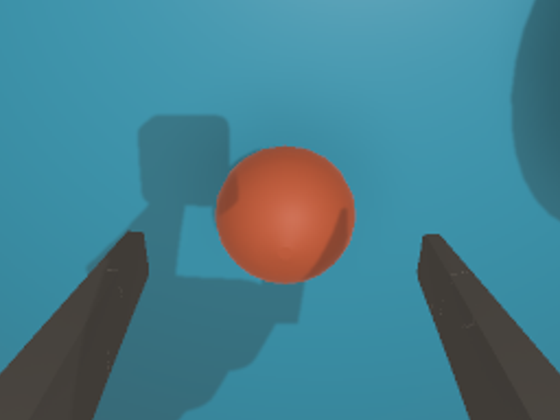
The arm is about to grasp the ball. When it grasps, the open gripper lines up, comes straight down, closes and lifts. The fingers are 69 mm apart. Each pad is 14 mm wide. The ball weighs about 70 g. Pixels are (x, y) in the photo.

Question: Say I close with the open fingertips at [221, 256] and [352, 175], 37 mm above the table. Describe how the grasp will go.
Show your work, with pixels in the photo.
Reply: Way in: clear.
The fingers overlap it by 24 mm from their tips.
Width at the pads: 58 mm
Once gripped, the pads press on it about 10° from head-on.
Weight: about 70 g
Center of mass: [285, 214], 2 mm horizontally from the middle of where it's gripped
The pads can hold that.
Answer: It's held firmly, and lifts cleanly.
